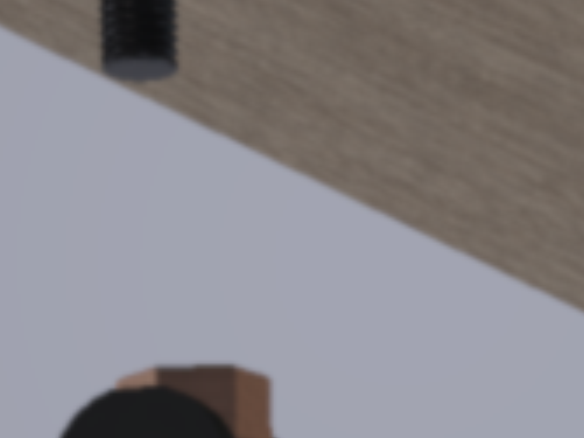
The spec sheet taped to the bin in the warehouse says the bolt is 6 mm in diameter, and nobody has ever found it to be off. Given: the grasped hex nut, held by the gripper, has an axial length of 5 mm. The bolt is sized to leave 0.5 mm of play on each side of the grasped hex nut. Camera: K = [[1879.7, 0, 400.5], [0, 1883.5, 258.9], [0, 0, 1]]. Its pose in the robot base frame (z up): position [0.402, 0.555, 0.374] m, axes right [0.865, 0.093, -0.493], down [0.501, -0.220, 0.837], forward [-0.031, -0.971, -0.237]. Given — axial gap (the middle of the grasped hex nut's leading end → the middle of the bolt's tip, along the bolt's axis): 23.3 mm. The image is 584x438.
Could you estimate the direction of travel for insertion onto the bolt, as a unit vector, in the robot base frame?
[-0.54, 0.02, -0.84]
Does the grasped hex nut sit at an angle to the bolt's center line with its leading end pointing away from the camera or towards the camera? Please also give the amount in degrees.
Away, 2°
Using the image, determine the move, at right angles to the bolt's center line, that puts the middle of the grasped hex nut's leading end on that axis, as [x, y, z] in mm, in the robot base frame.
[-2.9, -1.1, 1.8]
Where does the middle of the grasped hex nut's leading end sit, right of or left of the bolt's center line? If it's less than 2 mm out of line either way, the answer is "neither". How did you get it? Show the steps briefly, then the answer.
Leading end at (193, 376), bolt at (139, 71)
Gap along the axis ≈ 23.3 mm
Pushed straight on, it lands at (185, 66)
Its miss has a component of 45.8 px right
Scale that way ≈ 13.46 px/mm
Offset = 45.8 / 13.46 = 3.4 mm
Answer: Right
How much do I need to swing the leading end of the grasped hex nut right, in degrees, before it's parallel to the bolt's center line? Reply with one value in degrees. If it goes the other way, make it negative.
-1
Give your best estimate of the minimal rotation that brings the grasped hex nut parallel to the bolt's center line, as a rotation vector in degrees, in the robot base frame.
[2, 1, -1]
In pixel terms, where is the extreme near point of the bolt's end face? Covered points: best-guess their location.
(139, 59)
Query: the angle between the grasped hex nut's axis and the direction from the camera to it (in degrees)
80°
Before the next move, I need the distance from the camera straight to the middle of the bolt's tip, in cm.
14.3 cm
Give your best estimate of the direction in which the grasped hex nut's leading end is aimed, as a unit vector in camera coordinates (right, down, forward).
[-0.04, -0.97, 0.23]
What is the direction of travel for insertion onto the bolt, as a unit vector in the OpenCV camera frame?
[-0.05, -0.98, 0.20]
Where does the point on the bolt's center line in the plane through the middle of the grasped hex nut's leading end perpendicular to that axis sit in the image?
(146, 380)
